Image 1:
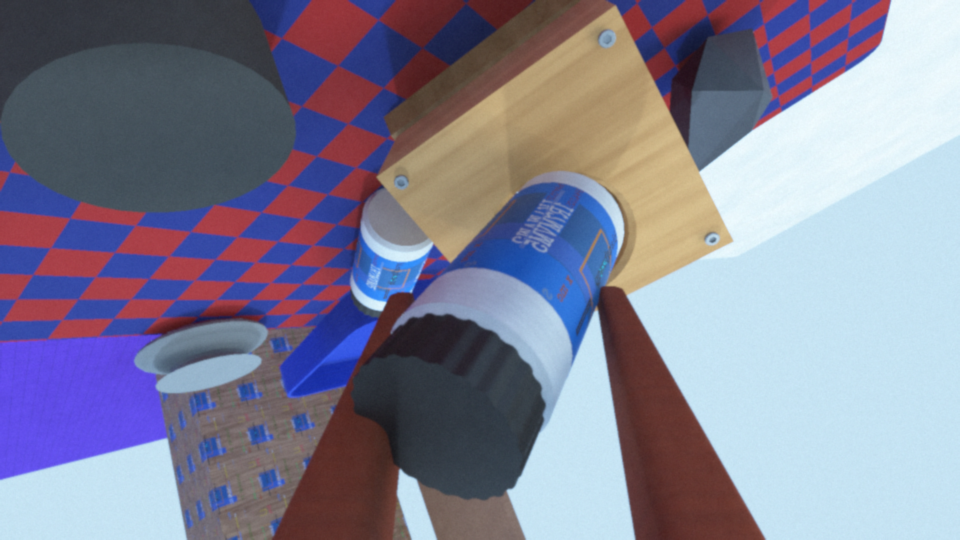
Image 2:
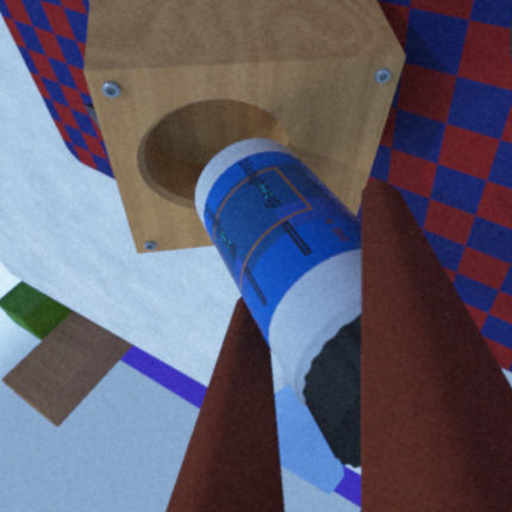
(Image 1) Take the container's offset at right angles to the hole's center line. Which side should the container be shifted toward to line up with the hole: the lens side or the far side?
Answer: the far side

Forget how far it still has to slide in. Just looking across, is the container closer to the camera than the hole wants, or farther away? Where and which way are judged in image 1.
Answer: closer

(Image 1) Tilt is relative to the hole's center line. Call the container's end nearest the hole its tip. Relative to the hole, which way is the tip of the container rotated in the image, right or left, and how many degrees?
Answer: Right, 21 degrees

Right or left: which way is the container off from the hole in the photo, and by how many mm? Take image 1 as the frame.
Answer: Right, 2.8 mm

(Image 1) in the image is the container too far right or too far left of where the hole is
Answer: too far right

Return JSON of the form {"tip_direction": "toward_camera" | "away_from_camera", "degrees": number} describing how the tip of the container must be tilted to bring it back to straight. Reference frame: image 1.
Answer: {"tip_direction": "toward_camera", "degrees": 7}

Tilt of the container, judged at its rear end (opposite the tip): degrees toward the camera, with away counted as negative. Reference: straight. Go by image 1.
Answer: 7°
